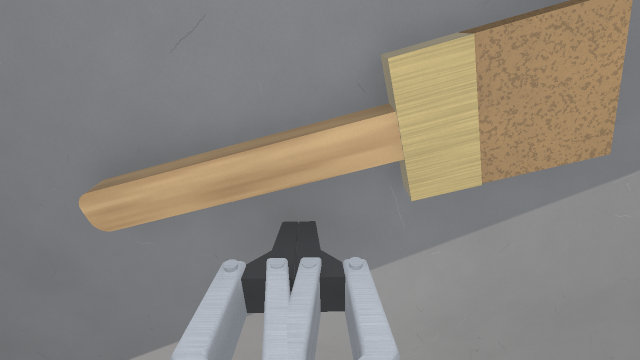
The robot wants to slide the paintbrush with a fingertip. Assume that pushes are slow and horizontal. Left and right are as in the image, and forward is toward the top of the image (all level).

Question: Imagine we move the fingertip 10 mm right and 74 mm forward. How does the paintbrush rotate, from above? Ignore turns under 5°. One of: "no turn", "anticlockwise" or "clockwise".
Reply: clockwise

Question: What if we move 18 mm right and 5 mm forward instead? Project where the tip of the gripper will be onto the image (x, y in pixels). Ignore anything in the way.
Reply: (343, 226)

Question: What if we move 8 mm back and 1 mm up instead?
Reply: (300, 252)
